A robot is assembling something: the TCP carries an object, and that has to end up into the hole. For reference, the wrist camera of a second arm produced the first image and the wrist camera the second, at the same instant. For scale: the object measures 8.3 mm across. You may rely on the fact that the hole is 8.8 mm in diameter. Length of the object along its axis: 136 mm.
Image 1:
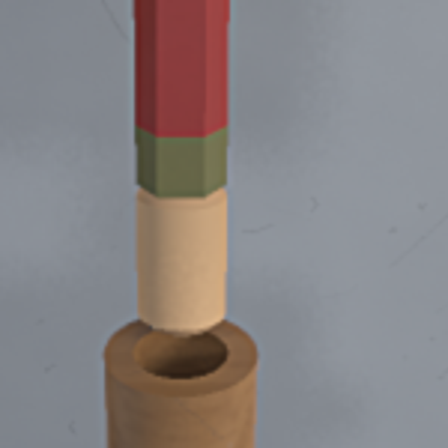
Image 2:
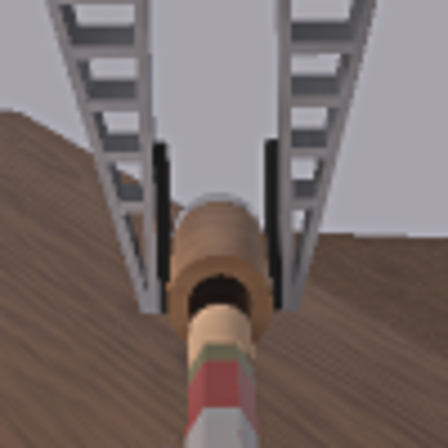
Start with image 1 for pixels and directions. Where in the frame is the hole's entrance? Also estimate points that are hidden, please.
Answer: (180,352)

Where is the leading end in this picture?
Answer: (181,320)

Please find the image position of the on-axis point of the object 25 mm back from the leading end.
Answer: (181,62)

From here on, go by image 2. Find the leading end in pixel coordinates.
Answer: (220,331)

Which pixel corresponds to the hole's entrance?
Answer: (220,305)

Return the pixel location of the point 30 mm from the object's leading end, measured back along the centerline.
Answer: (221,421)

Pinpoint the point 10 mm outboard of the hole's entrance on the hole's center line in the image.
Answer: (220,325)

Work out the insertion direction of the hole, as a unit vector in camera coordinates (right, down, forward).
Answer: [-0.03, -0.30, 0.95]

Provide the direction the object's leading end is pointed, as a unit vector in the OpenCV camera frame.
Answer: [-0.03, -0.39, 0.92]

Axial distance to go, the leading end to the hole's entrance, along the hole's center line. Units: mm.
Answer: 1.5 mm

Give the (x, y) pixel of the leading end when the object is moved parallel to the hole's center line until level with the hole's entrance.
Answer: (220,328)

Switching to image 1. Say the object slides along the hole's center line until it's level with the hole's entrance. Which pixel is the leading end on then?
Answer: (181,333)

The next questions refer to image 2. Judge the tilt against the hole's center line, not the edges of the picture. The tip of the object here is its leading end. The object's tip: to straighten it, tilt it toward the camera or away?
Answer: Away, by 5.6°.

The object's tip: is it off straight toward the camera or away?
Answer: Toward, by 5.6°.

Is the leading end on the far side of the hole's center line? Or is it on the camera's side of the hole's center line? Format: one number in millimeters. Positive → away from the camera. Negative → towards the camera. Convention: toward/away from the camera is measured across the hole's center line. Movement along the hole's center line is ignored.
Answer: +3.2

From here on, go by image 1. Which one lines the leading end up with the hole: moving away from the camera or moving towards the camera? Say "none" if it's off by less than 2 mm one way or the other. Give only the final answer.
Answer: towards
